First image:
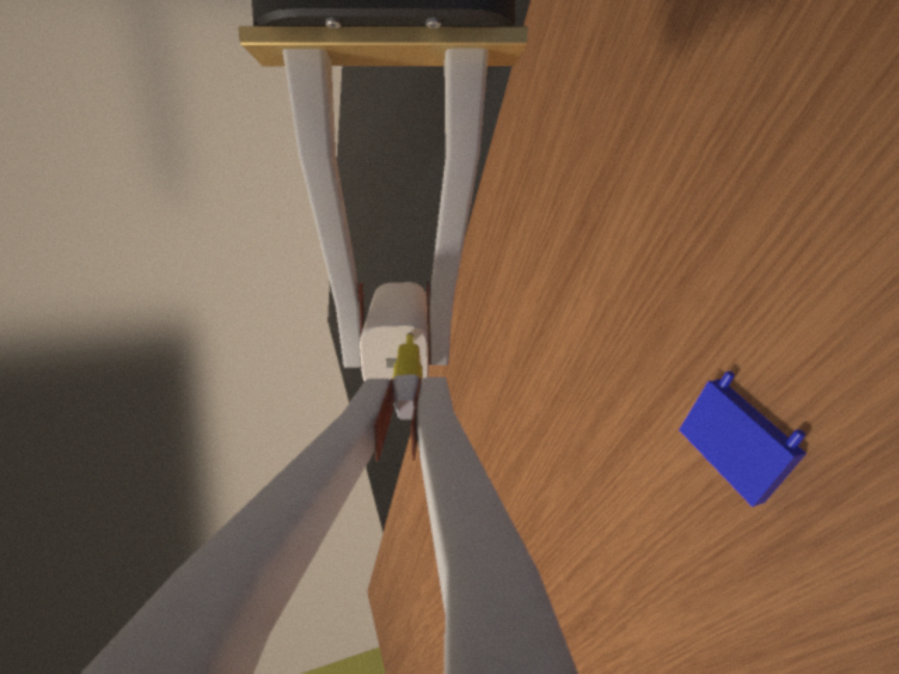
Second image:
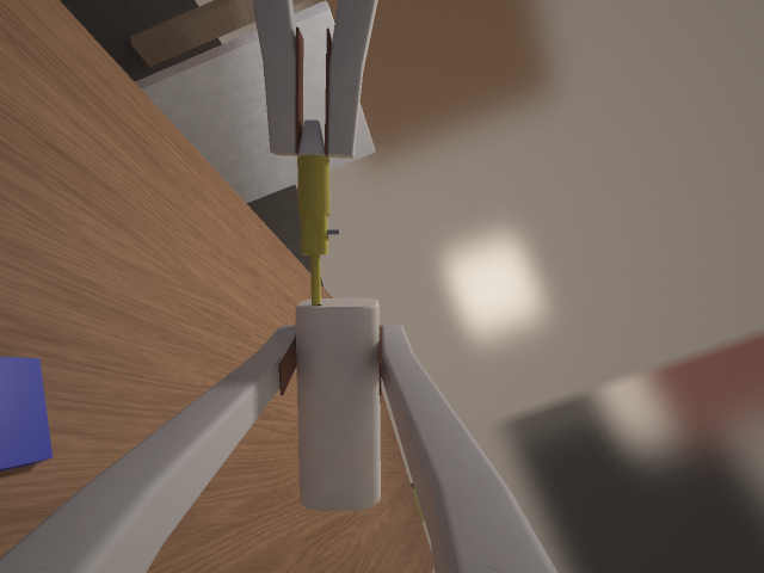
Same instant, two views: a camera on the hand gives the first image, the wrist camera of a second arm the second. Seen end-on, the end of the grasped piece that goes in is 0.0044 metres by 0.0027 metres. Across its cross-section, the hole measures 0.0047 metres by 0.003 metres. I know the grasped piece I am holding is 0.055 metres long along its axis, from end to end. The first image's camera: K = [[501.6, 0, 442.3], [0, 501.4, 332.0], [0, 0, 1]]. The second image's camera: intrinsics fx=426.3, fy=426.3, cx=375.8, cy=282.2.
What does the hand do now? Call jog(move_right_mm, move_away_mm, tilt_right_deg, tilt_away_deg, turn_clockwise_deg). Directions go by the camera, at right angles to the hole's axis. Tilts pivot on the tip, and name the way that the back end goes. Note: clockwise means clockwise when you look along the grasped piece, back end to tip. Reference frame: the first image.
jog(0.0, 0.0, 0, 0, 0)
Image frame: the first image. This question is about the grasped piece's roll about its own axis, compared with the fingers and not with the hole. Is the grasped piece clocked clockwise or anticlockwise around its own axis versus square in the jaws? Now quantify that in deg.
Unclear from this view: somewhere between 11° clockwise and 20° anticlockwise. A closer look or another angle would help.
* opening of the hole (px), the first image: [409, 338]
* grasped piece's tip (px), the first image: [409, 339]
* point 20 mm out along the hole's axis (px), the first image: [408, 359]
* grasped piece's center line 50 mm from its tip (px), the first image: [406, 401]
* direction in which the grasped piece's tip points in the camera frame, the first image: [-0.04, -0.35, 0.94]
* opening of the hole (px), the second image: [316, 305]
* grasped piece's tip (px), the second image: [316, 304]
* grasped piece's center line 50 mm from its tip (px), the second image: [313, 139]
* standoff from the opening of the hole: 0.4 mm
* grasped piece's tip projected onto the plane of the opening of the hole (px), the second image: [316, 305]
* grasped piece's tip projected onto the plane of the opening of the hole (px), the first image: [409, 338]
